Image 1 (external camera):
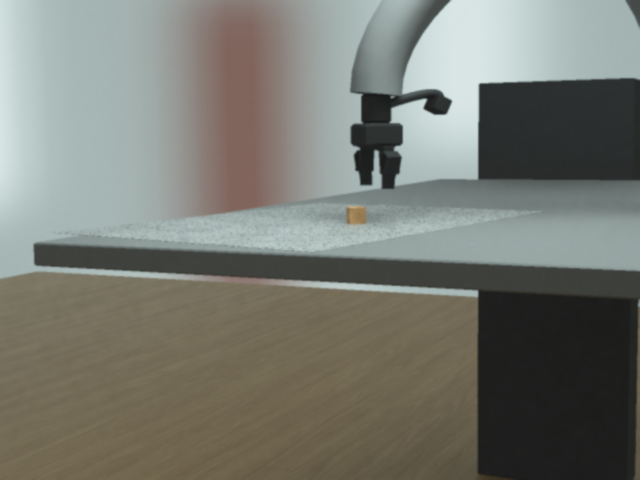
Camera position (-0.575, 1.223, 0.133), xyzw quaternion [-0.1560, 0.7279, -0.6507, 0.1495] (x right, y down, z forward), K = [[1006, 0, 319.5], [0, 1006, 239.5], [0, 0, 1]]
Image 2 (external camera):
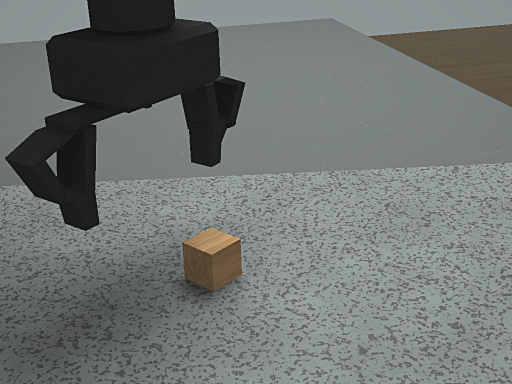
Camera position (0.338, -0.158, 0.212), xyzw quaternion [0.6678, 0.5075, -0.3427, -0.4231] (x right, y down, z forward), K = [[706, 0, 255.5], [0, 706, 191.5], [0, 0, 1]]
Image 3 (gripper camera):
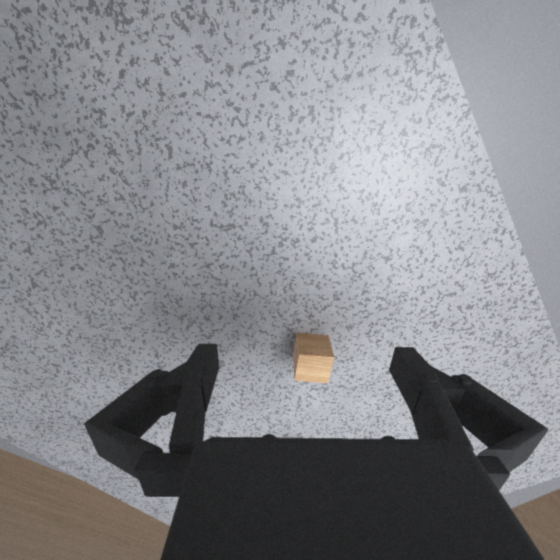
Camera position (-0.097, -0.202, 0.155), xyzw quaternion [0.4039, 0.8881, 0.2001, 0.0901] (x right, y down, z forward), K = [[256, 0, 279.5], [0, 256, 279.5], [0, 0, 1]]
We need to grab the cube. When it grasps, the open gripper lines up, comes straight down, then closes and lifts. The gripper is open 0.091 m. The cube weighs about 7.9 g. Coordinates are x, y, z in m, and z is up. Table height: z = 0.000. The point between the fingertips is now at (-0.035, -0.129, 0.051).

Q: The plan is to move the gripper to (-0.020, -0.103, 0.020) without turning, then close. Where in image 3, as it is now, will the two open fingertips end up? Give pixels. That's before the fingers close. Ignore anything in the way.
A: (246, 358) and (380, 360)

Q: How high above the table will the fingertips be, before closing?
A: 0.020 m

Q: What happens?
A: It's held firmly, and lifts cleanly.

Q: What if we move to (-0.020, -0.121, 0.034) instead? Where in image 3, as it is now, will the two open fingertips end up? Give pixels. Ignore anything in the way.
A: (221, 358) and (369, 360)

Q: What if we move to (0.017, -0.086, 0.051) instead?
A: (226, 439) and (368, 440)

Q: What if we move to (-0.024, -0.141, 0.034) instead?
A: (198, 336) and (353, 339)

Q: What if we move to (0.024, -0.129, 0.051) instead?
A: (161, 414) and (313, 416)

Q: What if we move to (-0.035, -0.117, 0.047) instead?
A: (239, 362) and (403, 364)

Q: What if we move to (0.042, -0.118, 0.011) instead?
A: (183, 385) and (301, 387)

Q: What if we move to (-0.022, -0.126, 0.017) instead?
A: (222, 334) and (359, 336)
